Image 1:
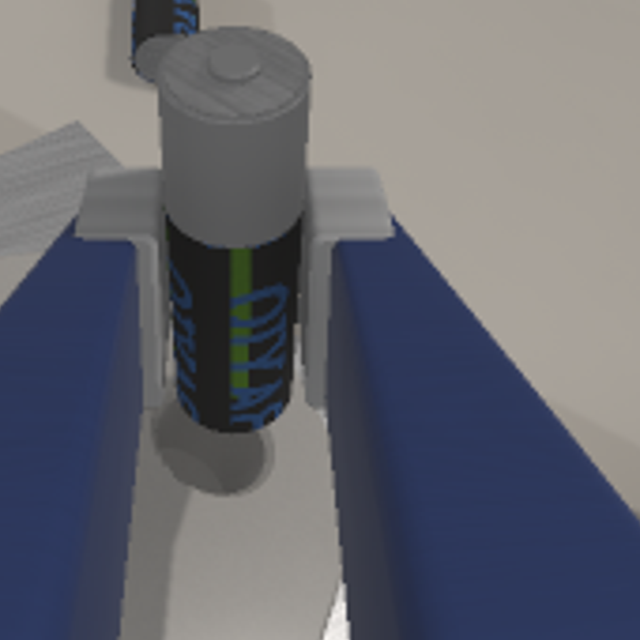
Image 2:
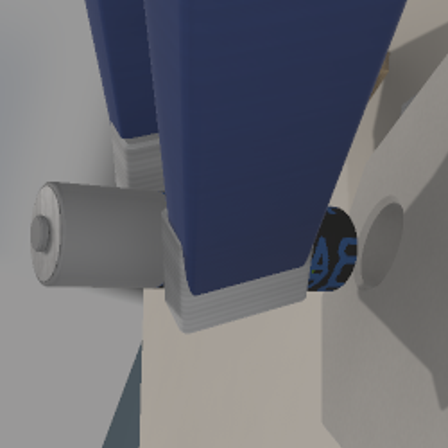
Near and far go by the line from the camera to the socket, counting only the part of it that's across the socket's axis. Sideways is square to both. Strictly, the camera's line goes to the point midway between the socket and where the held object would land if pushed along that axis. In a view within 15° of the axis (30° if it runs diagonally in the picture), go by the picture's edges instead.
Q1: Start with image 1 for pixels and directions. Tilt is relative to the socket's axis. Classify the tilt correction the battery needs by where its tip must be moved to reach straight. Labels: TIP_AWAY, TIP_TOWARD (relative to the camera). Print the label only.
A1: TIP_TOWARD

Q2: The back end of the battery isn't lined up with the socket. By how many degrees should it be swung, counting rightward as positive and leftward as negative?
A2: +18.9°

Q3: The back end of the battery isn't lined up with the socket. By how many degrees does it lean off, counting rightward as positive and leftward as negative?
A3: -18.9°

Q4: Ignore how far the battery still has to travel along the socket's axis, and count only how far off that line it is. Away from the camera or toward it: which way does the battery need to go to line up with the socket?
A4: toward

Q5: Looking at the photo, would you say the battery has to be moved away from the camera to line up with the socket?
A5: No

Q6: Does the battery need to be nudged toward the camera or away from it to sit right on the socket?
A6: Toward it
